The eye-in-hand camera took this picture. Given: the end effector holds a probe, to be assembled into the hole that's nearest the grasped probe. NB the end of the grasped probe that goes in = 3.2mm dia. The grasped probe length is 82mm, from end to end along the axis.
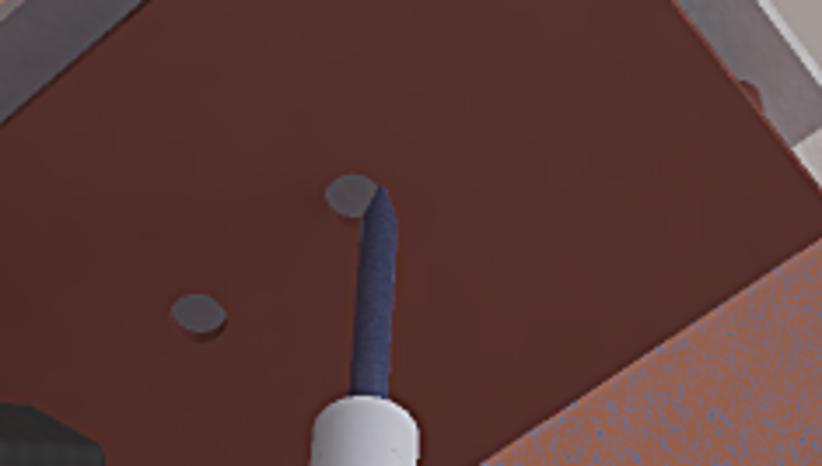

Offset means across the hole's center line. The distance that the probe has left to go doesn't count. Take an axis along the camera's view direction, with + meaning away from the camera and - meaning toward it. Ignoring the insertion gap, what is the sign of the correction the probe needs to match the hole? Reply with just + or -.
+
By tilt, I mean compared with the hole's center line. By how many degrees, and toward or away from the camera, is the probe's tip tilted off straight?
8 degrees, toward the camera.
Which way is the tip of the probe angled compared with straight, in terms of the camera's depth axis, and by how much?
Toward the camera, 8°
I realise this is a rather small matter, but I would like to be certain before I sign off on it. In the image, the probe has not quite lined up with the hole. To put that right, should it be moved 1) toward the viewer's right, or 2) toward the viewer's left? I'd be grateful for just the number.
2
